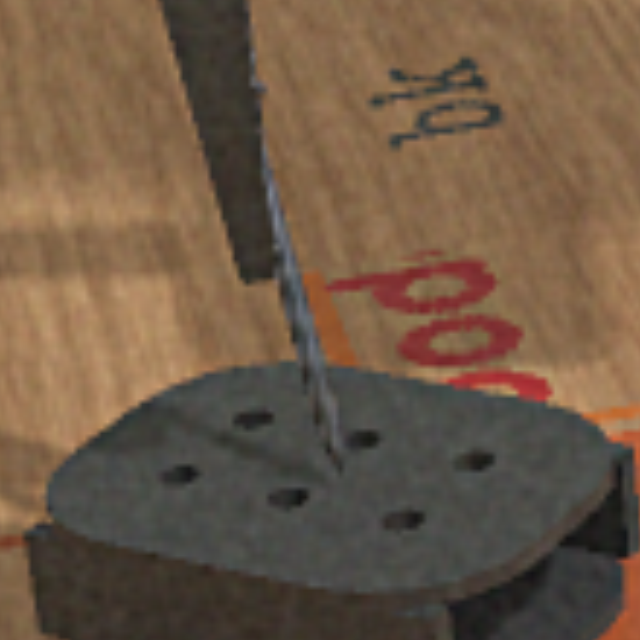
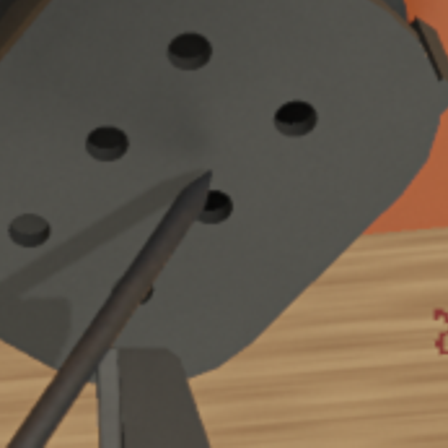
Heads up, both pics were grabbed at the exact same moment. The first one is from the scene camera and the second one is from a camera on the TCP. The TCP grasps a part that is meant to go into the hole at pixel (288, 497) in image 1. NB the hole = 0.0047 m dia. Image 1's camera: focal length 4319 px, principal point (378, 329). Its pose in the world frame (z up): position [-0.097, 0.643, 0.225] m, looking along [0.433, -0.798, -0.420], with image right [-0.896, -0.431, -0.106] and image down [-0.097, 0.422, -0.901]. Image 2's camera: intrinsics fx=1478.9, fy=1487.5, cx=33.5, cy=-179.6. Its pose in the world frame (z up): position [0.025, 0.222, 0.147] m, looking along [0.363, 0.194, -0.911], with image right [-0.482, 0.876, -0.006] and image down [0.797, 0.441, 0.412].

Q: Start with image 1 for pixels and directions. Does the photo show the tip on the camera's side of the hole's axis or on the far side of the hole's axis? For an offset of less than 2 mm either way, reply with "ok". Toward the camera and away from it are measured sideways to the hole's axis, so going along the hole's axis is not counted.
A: ok
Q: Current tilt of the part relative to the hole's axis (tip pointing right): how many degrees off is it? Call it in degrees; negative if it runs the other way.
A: 8
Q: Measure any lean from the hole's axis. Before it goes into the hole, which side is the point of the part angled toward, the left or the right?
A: It's angled toward the right.
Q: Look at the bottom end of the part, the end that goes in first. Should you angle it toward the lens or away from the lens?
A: away
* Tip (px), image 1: (343, 475)
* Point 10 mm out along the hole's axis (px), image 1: (277, 413)
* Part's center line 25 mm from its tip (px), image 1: (280, 250)
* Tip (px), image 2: (211, 171)
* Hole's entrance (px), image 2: (211, 207)
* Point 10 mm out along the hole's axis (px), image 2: (221, 270)
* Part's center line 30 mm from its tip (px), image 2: (68, 382)
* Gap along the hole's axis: 1.6 mm
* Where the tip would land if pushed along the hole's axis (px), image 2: (209, 161)
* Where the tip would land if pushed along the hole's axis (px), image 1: (344, 488)
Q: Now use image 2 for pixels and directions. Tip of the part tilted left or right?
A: Right
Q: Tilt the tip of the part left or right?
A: Left
